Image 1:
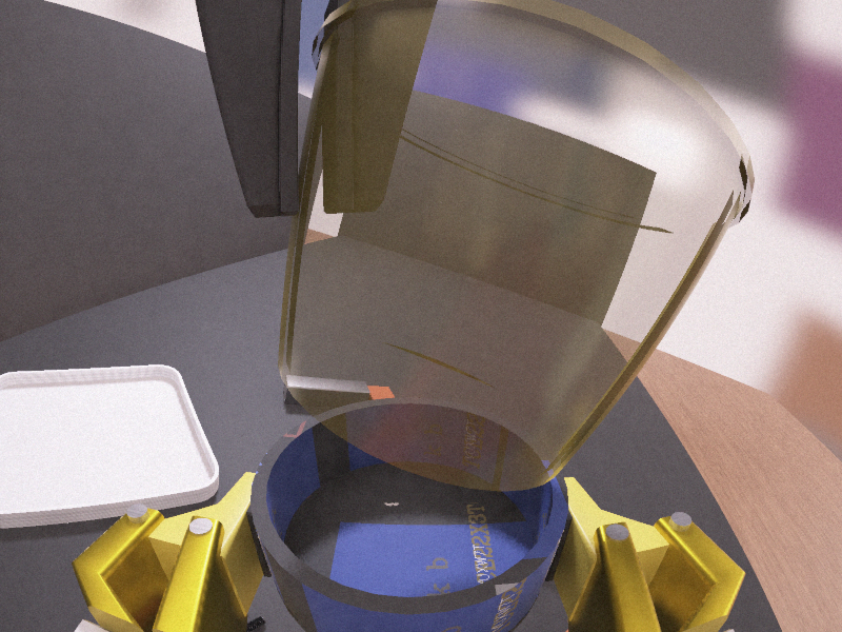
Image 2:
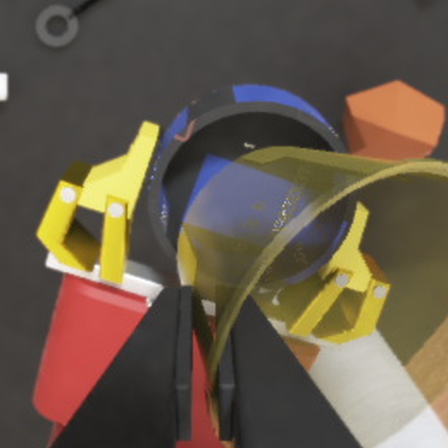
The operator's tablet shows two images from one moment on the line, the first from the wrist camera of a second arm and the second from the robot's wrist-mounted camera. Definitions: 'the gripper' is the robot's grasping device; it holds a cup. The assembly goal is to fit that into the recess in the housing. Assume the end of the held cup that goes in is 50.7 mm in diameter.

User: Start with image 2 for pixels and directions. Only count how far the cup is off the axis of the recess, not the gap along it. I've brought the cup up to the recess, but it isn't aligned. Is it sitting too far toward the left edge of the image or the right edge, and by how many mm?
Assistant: The right edge, 1.6 mm

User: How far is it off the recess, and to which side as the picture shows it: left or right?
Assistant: 1.6 mm to the right

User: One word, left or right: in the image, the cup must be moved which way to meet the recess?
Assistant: left

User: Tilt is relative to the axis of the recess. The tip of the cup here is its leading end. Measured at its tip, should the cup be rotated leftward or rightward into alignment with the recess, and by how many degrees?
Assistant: Rightward, 21°

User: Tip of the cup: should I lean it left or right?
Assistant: Right.

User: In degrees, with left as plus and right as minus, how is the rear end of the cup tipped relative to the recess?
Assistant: -21°

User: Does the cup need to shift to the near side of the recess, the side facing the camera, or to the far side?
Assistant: near

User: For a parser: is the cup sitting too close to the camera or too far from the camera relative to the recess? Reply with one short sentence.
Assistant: It is too far from the camera.
